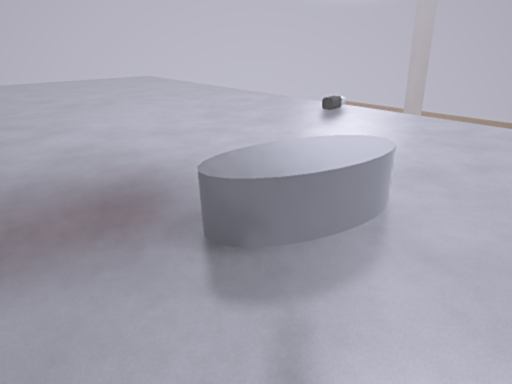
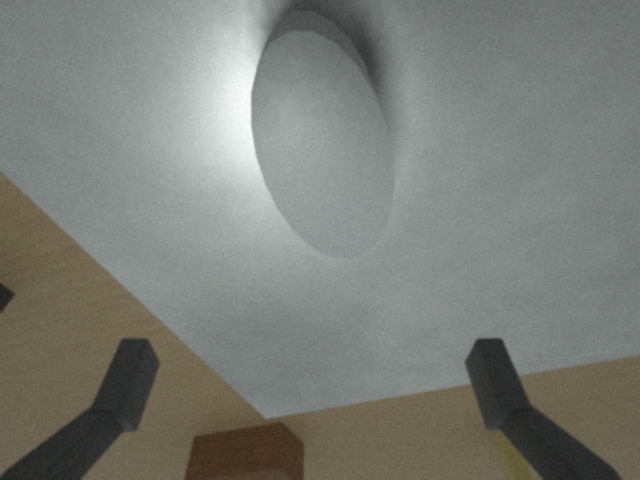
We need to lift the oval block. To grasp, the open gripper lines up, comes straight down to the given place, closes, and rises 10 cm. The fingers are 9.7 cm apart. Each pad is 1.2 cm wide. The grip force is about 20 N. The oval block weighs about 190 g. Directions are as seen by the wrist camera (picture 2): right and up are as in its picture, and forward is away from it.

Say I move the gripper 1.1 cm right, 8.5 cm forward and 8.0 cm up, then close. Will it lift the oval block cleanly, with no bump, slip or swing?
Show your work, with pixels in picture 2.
Open fingertips: [245, 153] and [426, 155]
Their height above the table: 0.9 cm
Way in: clear.
The fingers overlap it by 2.6 cm from their tips.
Width at the pads: 6.4 cm
Once gripped, the pads press on it about 5° from head-on.
Weight: about 190 g
Center of mass: [326, 151], 0.7 cm horizontally from the middle of where it's gripped
The pads can hold that.
Answer: Yes.

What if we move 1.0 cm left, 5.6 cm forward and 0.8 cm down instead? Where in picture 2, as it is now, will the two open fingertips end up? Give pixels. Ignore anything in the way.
[187, 332] and [399, 332]

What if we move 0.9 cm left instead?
[125, 350] and [439, 350]

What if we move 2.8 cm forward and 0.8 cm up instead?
[187, 308] and [440, 309]

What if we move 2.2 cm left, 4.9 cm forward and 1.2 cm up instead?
[154, 289] and [376, 290]
